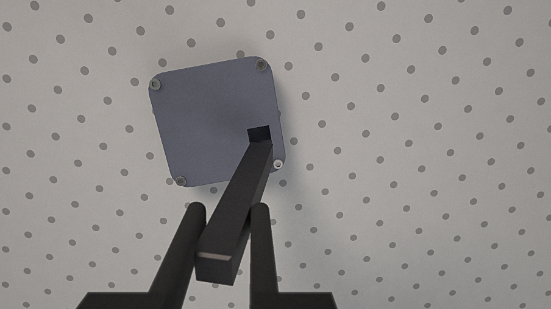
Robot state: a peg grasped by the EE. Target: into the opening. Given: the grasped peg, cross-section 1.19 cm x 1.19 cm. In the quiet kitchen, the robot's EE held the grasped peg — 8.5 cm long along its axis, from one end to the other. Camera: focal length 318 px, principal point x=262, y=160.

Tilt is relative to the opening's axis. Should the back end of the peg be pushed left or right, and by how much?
Right, 12°

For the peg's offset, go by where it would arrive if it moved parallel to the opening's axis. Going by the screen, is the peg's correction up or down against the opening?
The correction is up on the screen.

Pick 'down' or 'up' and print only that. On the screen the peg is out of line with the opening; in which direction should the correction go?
up

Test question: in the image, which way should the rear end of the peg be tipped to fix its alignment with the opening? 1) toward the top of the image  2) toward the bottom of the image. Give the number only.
1

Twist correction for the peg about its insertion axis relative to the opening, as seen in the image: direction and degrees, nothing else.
counterclockwise 11°

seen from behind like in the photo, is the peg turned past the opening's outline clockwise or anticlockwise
clockwise

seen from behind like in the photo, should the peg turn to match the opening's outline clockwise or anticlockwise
anticlockwise
